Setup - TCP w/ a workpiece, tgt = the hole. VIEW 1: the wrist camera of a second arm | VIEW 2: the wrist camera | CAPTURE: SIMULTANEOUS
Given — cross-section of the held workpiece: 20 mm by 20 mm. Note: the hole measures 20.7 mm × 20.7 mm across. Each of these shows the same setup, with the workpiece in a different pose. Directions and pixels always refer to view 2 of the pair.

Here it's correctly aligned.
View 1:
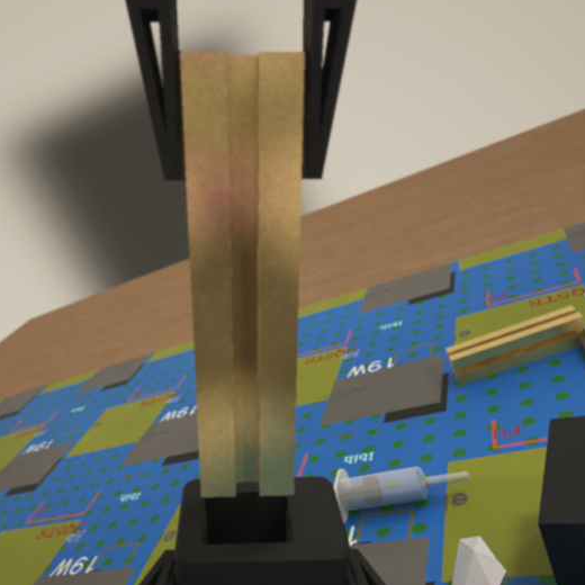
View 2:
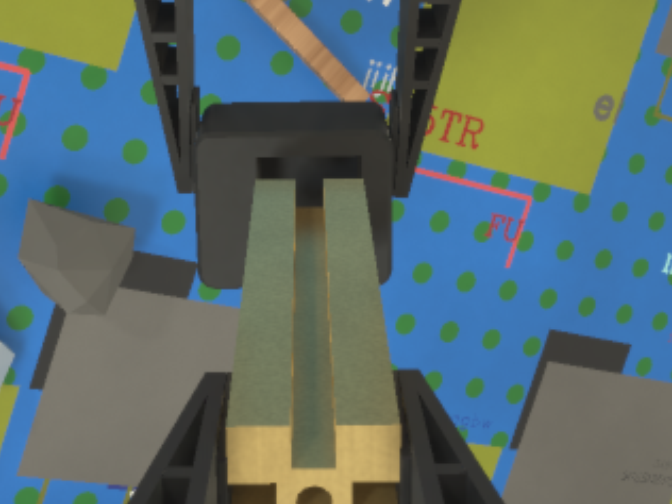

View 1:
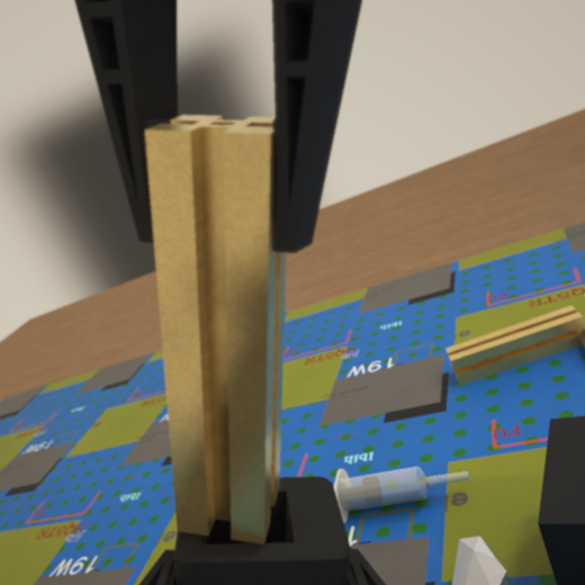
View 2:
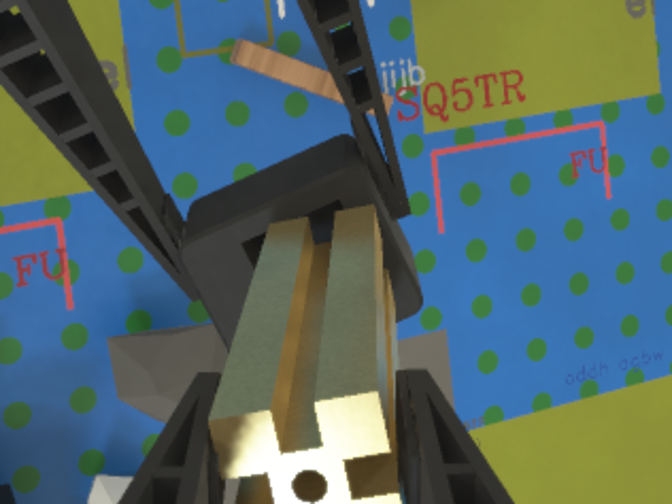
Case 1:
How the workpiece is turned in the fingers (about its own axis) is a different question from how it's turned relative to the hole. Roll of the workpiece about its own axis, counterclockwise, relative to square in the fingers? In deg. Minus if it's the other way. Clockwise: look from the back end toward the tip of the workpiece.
11

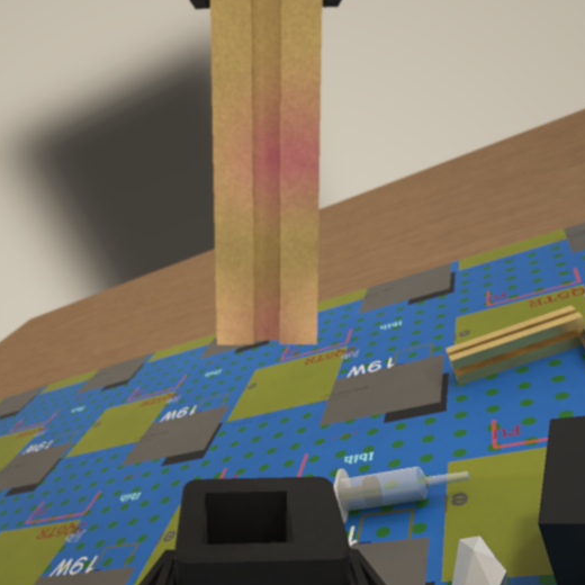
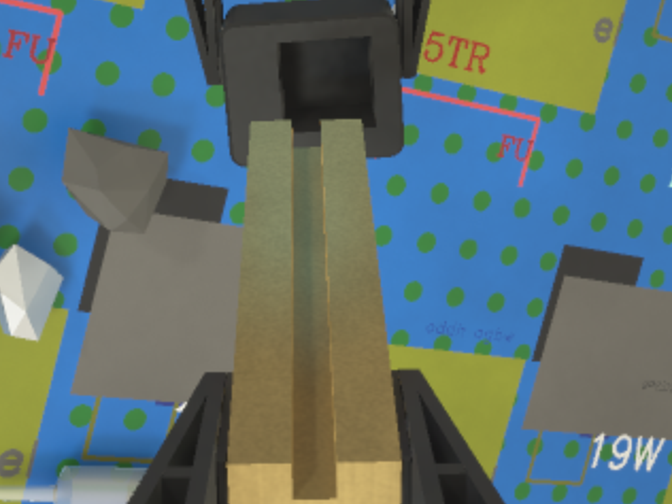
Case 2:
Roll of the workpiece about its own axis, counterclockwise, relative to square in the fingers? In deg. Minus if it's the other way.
0

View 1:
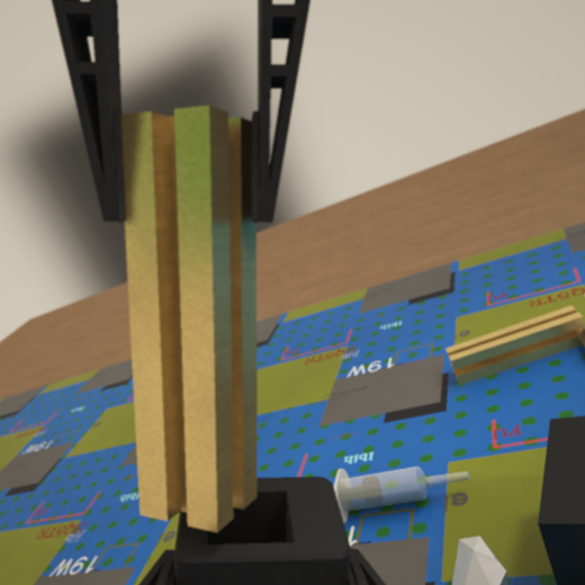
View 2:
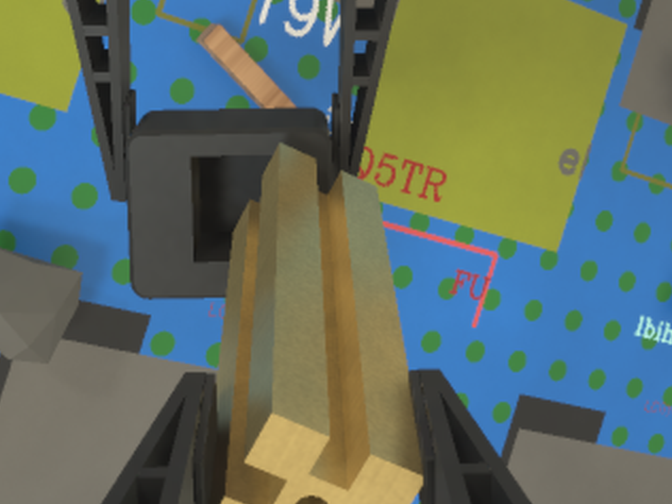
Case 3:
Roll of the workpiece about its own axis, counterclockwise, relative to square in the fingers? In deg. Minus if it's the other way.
-27
